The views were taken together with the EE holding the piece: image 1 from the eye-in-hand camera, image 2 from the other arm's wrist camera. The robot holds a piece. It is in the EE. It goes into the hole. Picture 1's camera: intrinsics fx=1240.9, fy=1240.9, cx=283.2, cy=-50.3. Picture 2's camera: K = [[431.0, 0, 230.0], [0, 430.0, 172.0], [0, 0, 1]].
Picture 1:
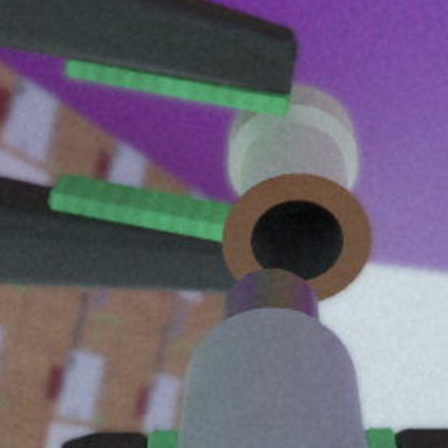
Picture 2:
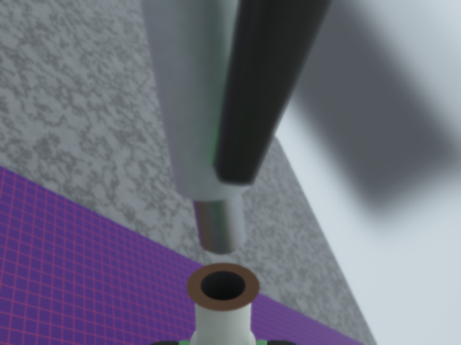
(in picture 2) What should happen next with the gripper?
Tilt the piece's back end 7 degrees to the right, pivoting on its tip. Move the piece 2.8 mm further from the camera. Then slide it straight in.
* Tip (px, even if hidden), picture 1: [270, 307]
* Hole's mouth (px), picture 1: [297, 240]
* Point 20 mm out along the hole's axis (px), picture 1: [303, 362]
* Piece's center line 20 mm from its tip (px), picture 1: [271, 430]
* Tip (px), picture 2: [223, 244]
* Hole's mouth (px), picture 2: [223, 285]
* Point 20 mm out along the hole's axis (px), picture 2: [223, 201]
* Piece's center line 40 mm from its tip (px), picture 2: [193, 29]
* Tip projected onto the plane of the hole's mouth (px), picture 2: [223, 294]
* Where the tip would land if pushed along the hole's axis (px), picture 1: [269, 238]
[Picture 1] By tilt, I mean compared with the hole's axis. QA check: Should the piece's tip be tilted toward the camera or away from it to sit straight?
The tip should be tilted 7° toward the camera.
